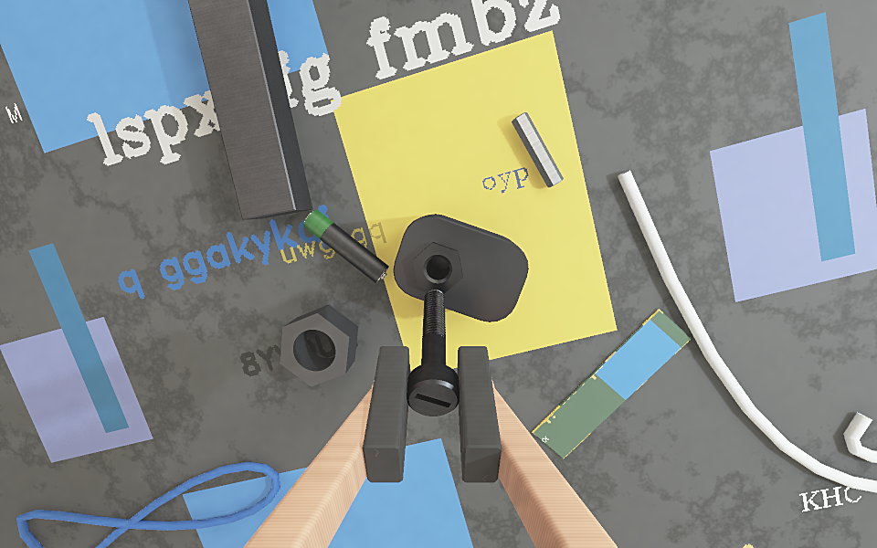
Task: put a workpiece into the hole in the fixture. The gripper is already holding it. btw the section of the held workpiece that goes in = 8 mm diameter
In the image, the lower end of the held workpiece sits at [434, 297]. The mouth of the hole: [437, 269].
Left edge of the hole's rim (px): [425, 269]
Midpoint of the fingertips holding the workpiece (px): [433, 363]
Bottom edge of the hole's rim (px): [437, 280]
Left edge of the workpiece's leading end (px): [424, 297]
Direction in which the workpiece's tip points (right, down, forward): [0.00, -0.54, 0.84]
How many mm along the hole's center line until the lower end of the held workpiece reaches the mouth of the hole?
Unclear from nearly end-on: roughly 0 to 13 mm. A side view would help.
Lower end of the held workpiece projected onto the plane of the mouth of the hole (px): [436, 291]
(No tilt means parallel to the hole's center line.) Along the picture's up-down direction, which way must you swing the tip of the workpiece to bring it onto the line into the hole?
Downward
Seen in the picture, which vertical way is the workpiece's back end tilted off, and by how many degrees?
Down, 22.9°
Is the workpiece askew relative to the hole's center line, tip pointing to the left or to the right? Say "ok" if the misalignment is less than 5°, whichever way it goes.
ok
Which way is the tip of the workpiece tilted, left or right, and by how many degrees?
Left, 3.4 degrees
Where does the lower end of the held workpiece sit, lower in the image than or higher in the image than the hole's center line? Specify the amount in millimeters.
9.3 mm lower
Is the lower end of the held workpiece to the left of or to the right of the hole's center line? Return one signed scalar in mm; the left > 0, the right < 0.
+0.5
